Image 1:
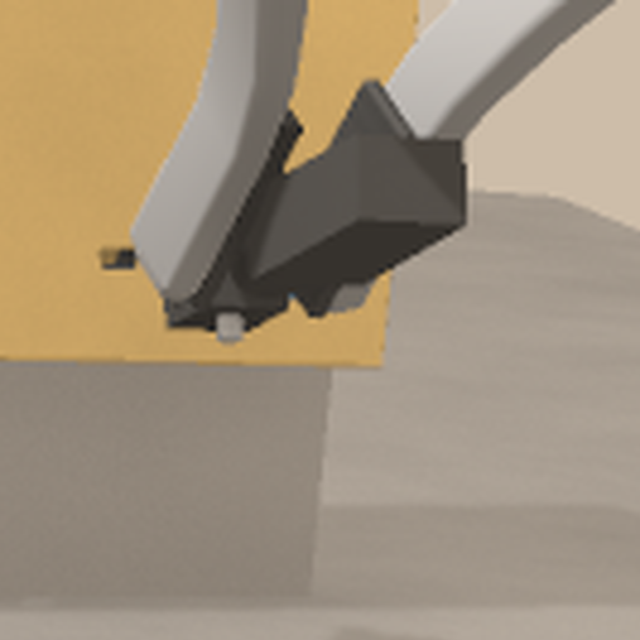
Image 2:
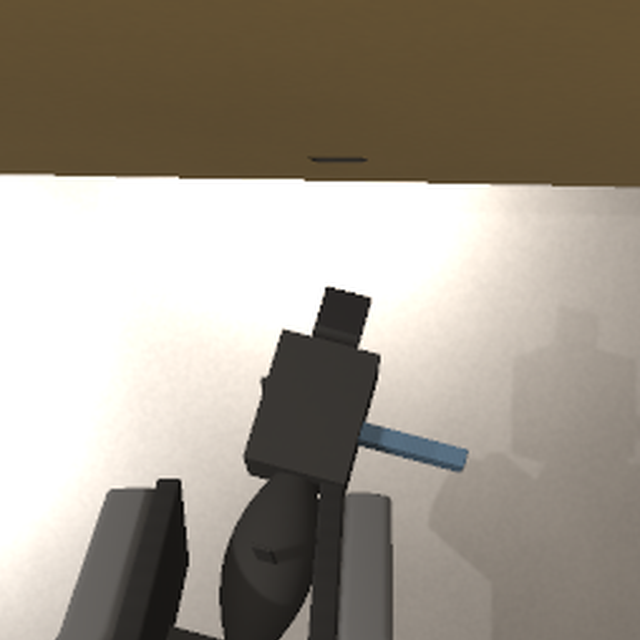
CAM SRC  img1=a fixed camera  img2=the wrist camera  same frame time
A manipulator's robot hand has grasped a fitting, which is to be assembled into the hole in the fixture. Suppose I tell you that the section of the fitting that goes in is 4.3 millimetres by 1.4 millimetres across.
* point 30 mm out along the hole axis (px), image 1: (283, 294)
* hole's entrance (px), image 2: (338, 160)
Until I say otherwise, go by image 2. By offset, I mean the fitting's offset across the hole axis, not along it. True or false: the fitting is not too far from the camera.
False
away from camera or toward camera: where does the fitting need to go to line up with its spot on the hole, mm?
toward camera, 4 mm
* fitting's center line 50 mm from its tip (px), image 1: (374, 200)
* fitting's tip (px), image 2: (349, 294)
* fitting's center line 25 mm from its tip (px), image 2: (271, 561)
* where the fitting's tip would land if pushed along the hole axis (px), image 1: (124, 294)
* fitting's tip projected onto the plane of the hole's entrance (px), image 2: (352, 168)
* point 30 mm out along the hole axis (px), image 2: (329, 505)
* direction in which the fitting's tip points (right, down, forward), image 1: [-0.31, 0.06, 0.95]
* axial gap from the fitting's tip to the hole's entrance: 11 mm
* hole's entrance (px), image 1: (119, 258)
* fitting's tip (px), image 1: (184, 308)
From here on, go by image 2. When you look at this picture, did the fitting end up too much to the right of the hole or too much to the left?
right
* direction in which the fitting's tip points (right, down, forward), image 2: [0.26, -0.93, 0.26]
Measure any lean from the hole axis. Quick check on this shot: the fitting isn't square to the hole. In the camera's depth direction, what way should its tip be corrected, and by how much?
Toward the camera, 18°
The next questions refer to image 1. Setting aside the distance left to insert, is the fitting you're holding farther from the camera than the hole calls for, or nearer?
Farther
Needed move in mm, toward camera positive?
2 mm
